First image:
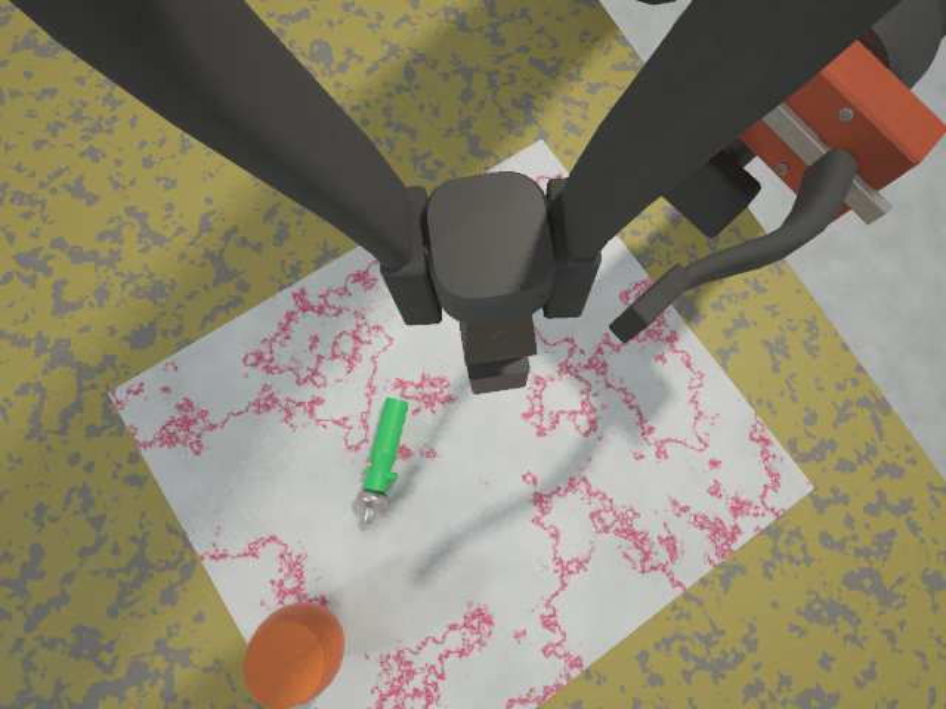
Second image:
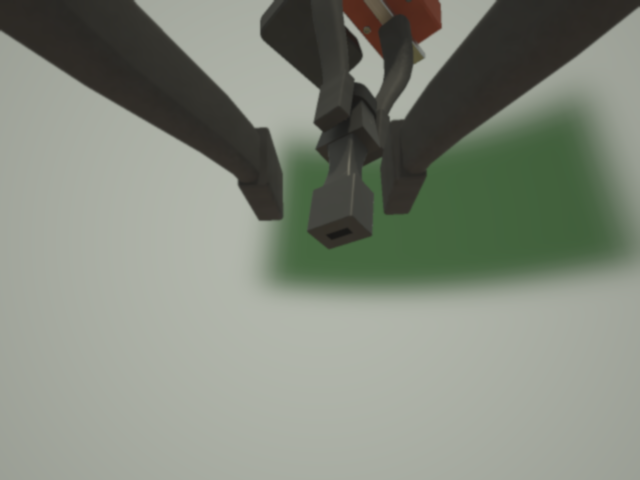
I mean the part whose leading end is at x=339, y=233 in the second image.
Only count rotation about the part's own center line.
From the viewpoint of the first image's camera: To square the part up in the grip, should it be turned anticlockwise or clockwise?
Clockwise
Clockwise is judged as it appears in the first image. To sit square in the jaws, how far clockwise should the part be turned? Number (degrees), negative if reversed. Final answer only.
6
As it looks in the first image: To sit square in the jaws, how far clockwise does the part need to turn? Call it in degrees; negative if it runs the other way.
6
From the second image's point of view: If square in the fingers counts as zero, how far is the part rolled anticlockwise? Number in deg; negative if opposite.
-6
